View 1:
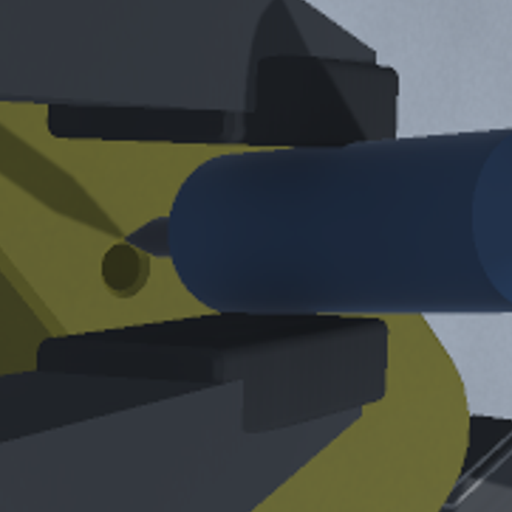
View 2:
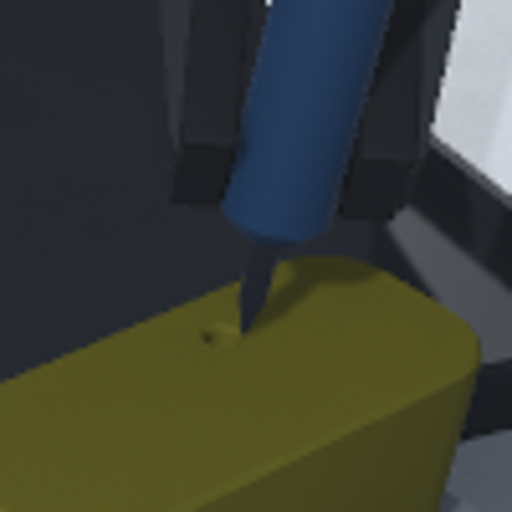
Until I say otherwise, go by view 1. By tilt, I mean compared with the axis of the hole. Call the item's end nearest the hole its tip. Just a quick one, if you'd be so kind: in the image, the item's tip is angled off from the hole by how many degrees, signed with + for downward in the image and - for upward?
+4°
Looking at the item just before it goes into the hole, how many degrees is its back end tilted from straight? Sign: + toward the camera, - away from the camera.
+5°
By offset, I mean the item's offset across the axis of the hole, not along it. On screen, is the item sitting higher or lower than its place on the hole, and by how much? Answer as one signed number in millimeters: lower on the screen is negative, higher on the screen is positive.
+2.2 mm
